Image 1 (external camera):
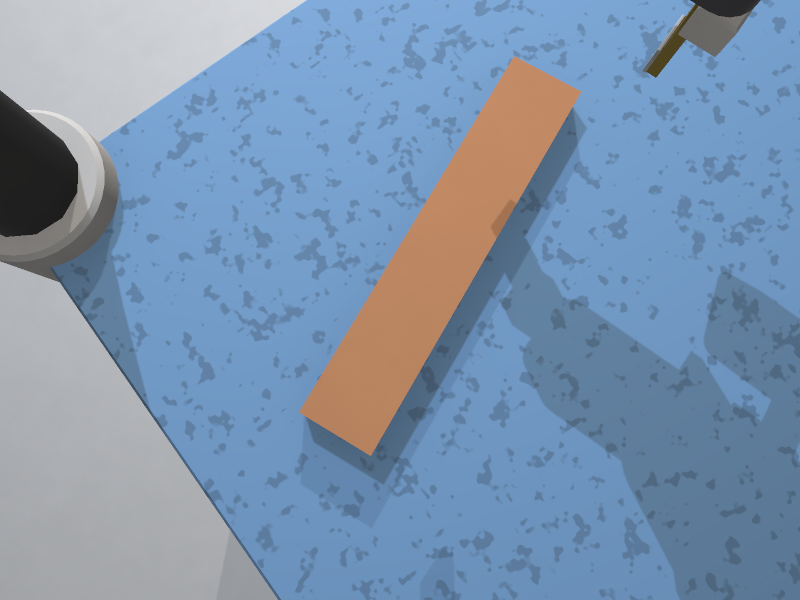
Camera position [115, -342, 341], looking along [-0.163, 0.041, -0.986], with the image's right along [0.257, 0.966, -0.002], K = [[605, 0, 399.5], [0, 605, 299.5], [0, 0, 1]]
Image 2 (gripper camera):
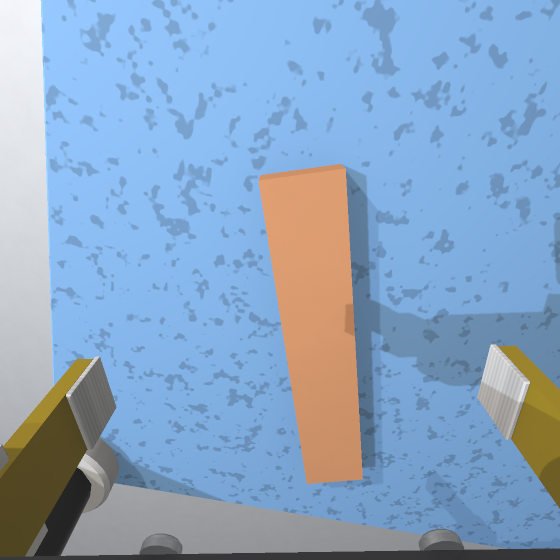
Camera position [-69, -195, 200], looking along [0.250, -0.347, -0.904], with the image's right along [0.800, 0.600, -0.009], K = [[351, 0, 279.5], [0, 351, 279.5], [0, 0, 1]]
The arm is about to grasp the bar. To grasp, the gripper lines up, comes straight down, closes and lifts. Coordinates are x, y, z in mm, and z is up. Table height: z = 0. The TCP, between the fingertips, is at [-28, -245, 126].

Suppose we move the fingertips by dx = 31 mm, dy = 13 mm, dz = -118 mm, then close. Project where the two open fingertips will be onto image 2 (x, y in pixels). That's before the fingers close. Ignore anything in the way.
[257, 254] and [430, 247]

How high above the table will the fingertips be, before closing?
7 mm

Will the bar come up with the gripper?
Yes
